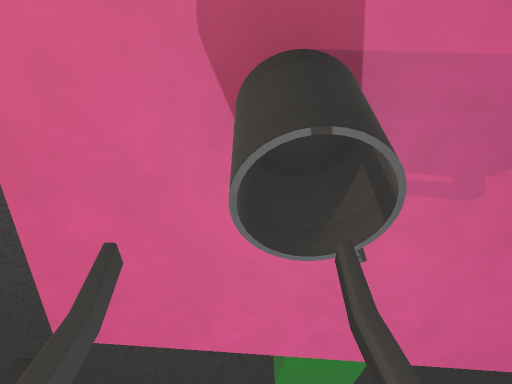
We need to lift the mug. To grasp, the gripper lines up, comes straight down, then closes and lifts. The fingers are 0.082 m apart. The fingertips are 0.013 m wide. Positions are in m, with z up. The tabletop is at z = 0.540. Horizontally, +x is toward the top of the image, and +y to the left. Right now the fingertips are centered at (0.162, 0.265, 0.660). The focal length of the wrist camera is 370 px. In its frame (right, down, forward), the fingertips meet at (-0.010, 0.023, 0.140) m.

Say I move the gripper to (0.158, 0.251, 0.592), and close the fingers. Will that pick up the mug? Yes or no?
Yes

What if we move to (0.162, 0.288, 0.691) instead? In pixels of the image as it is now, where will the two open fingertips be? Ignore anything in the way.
(21, 328) and (282, 325)

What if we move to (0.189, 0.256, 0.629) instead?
(149, 148) and (355, 146)

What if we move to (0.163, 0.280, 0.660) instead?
(81, 253) and (298, 250)

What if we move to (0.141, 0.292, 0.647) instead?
(79, 262) and (264, 261)
